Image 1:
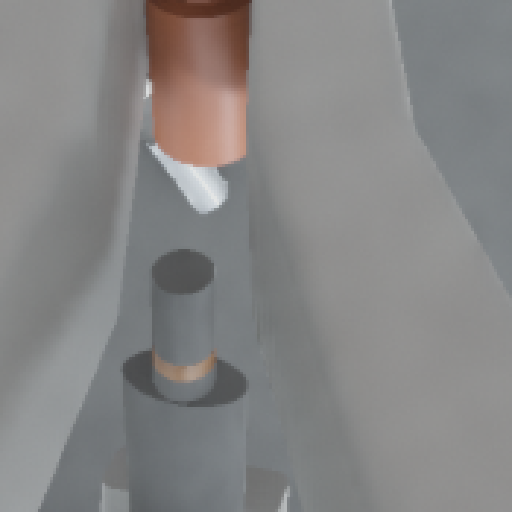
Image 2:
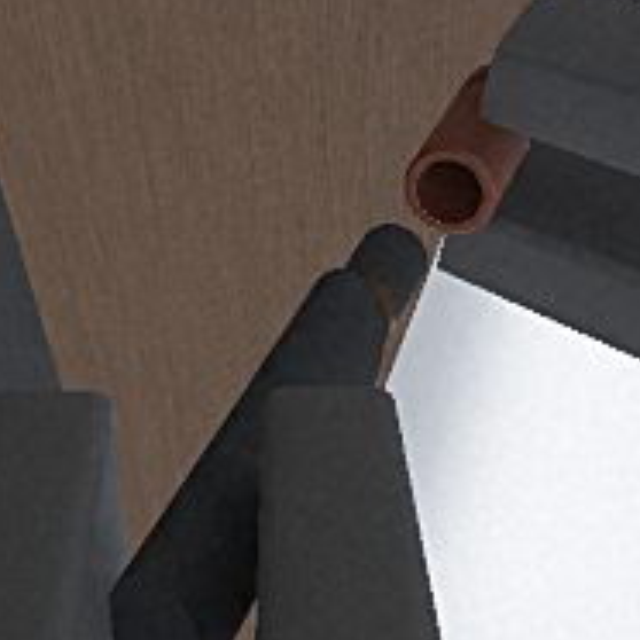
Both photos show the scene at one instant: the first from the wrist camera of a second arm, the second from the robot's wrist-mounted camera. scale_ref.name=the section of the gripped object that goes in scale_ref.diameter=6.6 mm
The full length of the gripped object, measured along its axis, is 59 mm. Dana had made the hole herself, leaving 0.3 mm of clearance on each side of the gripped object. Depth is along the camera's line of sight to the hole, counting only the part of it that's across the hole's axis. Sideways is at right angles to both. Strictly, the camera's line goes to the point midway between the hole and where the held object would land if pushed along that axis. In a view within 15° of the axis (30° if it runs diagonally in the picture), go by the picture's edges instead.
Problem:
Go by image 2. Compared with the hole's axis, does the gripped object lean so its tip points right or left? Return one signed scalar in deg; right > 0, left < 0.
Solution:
0

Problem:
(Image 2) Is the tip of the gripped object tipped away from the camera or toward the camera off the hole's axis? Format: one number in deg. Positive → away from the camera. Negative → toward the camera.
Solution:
2

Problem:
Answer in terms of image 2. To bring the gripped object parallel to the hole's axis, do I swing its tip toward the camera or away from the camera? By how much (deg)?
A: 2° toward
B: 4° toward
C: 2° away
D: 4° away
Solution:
A

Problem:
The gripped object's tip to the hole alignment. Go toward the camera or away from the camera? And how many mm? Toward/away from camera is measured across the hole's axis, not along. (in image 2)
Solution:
away, 2.8 mm

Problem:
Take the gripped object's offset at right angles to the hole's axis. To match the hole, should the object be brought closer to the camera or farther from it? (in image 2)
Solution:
Farther
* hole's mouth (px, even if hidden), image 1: (207, 133)
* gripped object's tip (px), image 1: (183, 271)
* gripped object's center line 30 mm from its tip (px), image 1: (185, 456)
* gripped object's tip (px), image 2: (394, 254)
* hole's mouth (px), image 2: (448, 192)
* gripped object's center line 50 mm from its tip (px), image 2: (201, 573)
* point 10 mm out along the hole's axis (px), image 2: (420, 237)
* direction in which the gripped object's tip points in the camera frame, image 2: [0.31, -0.58, 0.75]
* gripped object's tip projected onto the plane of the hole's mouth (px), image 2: (450, 164)
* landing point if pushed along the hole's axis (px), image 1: (174, 129)

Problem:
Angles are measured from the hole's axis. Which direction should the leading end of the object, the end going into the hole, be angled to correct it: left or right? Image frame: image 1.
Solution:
left
